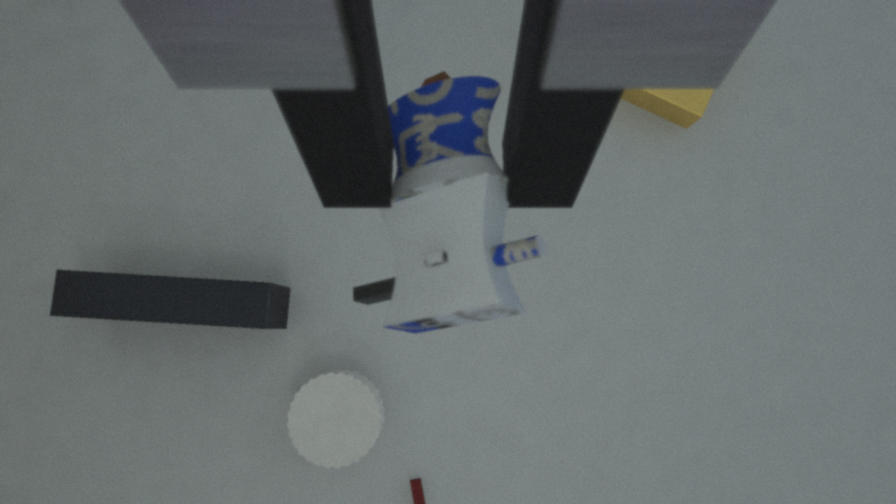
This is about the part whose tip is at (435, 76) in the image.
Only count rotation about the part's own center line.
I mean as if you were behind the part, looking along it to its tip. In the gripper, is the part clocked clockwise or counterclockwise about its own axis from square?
Counterclockwise
